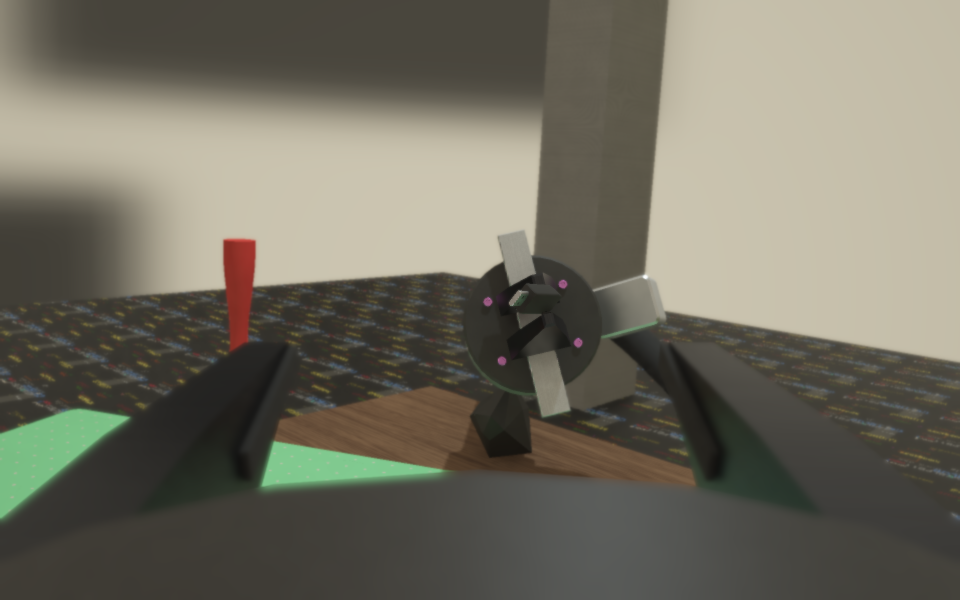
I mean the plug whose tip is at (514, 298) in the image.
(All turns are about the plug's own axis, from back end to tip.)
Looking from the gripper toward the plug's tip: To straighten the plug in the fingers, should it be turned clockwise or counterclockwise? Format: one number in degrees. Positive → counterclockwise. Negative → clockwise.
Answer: 31
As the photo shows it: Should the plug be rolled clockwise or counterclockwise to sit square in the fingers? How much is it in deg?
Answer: Clockwise, 31°
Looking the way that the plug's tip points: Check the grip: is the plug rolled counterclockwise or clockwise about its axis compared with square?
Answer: Clockwise
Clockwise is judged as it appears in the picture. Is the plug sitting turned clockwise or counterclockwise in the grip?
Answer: Counterclockwise
